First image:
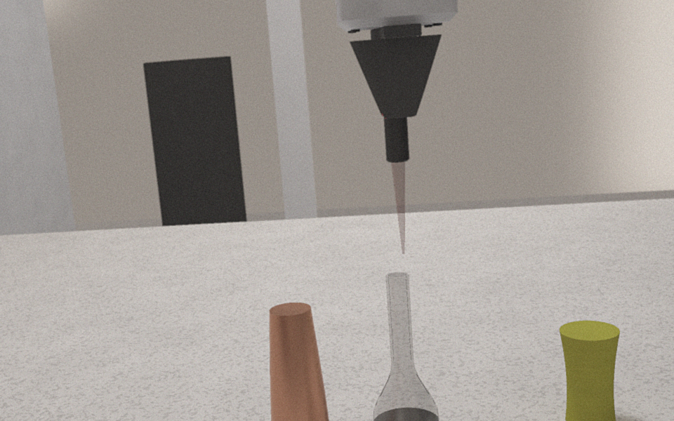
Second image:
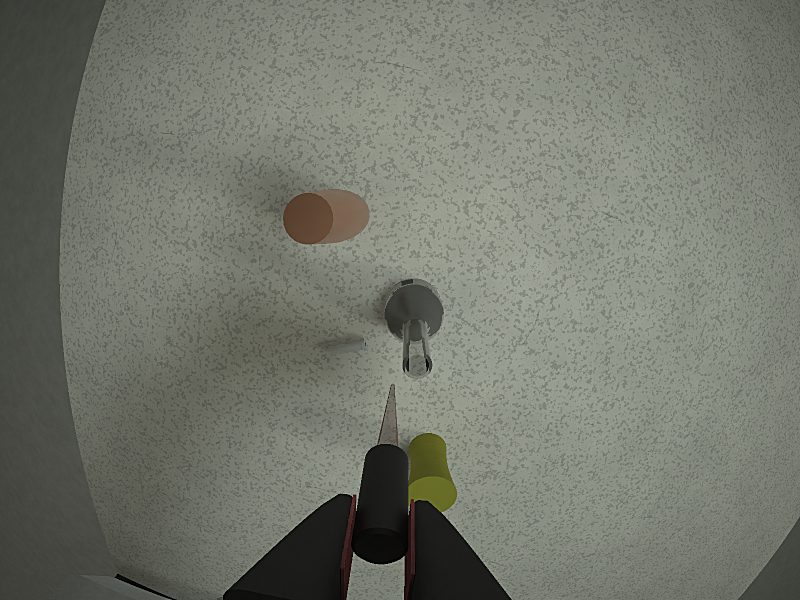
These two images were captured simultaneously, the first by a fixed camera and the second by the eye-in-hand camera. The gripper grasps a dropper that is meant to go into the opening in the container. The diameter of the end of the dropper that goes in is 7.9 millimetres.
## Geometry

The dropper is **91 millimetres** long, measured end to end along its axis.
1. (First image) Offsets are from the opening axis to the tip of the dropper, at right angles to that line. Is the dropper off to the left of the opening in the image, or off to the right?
It's off to the right.

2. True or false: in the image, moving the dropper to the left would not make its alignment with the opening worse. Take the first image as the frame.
True

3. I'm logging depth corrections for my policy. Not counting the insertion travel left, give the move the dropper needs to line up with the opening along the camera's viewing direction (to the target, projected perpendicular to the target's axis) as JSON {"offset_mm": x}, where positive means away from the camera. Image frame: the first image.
{"offset_mm": 10.2}

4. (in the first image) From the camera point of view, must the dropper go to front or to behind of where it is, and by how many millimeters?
To behind, 10.2 mm

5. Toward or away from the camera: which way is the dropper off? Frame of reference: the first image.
Toward the camera
